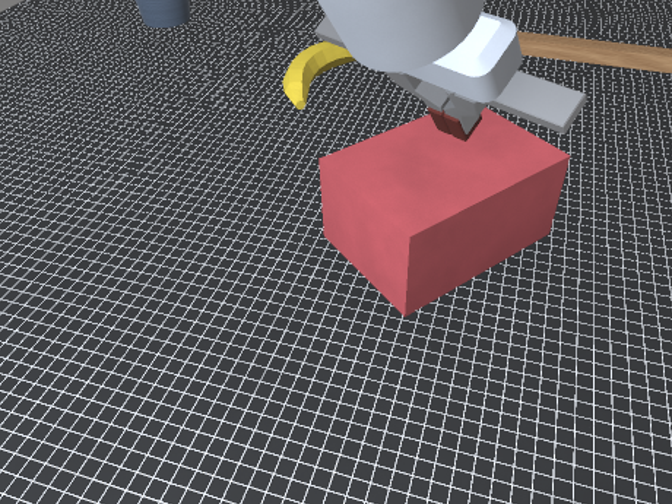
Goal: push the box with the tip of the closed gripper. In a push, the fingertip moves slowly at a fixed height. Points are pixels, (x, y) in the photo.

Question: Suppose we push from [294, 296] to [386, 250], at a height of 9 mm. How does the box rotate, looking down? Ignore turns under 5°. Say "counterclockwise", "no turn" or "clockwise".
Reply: no turn
